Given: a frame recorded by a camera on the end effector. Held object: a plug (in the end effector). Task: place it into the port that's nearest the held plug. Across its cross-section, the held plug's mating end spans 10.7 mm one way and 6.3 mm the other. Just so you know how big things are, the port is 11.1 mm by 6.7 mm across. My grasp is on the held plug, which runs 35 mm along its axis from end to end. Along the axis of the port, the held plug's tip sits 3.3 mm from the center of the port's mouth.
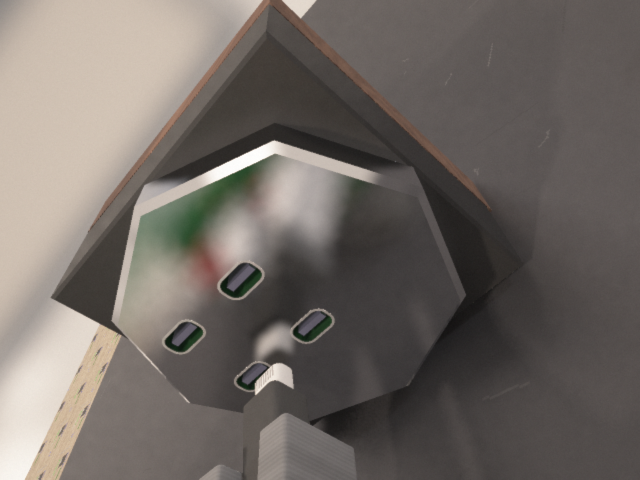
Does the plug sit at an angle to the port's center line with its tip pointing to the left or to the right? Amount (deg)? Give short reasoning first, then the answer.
Tip at [273, 377]
10 mm back along its center line: [275, 405]
If it were straight, that would be at [273, 407]
The difference has a component of 2.1 px to the right
At about 4.0 px/mm, that's 2.1 / 4.0 = 0.5 mm
Its rear end leans asin(0.5 / 10) = 3° that way, so its tip points to the left
Answer: 3° left
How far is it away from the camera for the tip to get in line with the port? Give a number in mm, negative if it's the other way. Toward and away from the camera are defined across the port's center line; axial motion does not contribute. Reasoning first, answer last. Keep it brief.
Tip at [273, 377], port at [254, 376]
Gap along the axis ≈ 3.3 mm
Pushed straight in, it lands at [273, 368]
Its miss has a component of 8.6 px nearer to the camera
Scale that way ≈ 2.59 px/mm
Offset = 8.6 / 2.59 = 3.3 mm
Answer: +3.3
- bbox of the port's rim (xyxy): [236, 362, 272, 390]
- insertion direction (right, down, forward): [-0.06, -0.55, 0.83]
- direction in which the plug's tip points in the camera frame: [-0.12, -0.49, 0.86]
